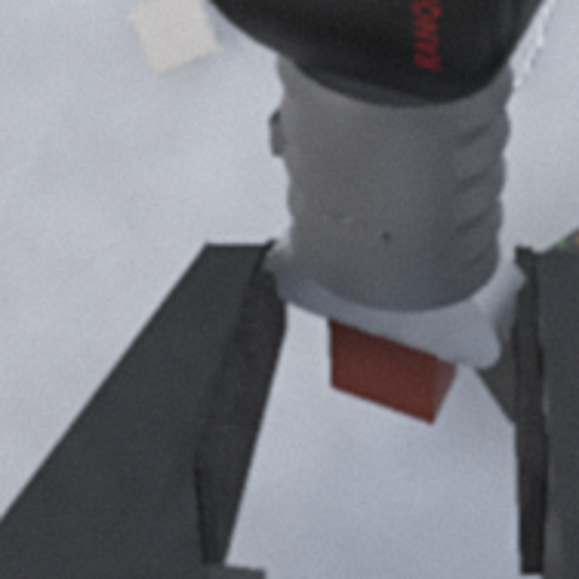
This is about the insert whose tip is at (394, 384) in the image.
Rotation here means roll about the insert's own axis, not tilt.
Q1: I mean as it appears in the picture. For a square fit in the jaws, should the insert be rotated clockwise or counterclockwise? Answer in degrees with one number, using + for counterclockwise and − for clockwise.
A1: 20
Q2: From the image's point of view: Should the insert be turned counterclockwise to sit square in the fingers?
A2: Yes
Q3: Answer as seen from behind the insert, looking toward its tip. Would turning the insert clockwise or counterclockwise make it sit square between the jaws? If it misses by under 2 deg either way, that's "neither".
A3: Counterclockwise
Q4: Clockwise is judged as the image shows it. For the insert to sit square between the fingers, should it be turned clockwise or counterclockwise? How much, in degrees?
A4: Counterclockwise, 20 deg
